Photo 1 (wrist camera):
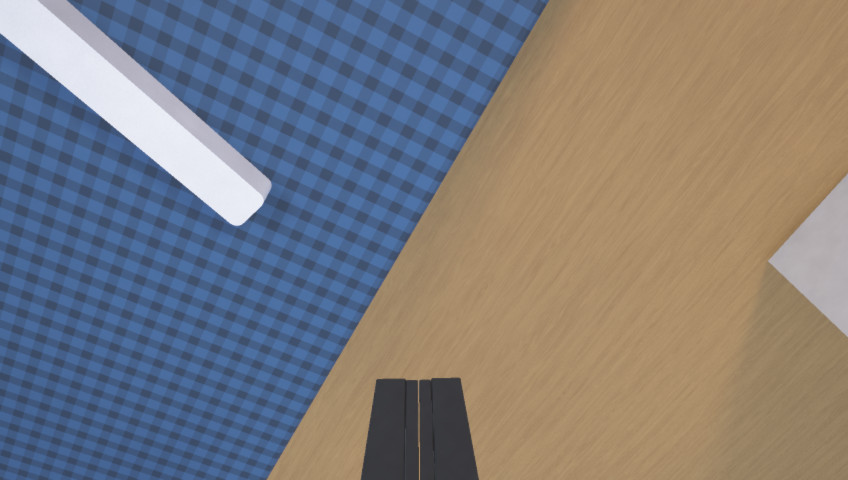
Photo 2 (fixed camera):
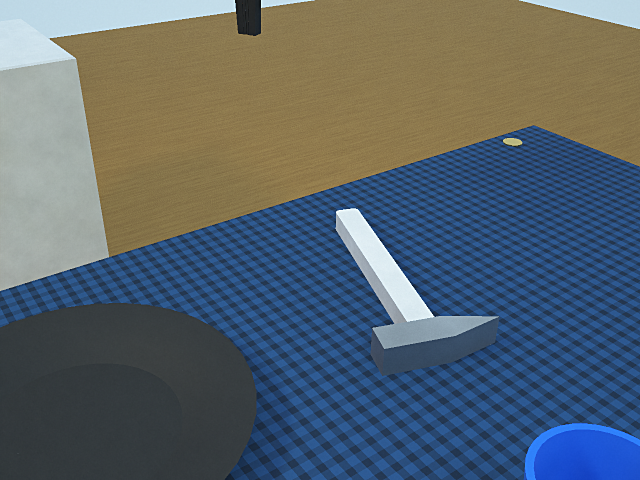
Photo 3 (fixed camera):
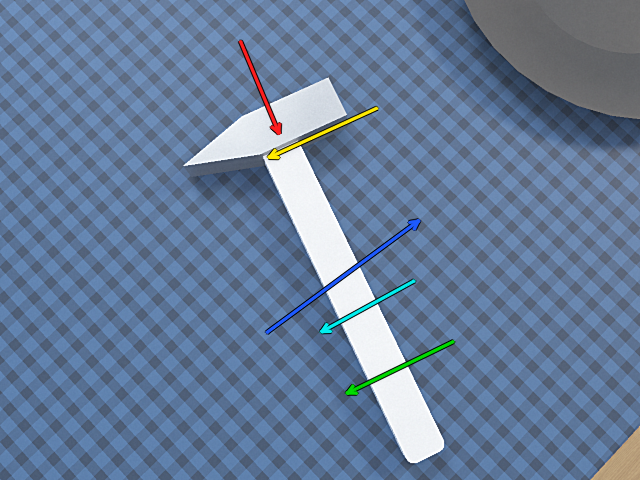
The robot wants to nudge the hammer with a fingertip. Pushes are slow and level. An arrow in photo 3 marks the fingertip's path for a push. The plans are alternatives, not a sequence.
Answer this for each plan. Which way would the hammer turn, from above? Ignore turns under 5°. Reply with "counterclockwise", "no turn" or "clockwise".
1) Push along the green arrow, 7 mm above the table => clockwise
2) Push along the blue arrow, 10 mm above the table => counterclockwise
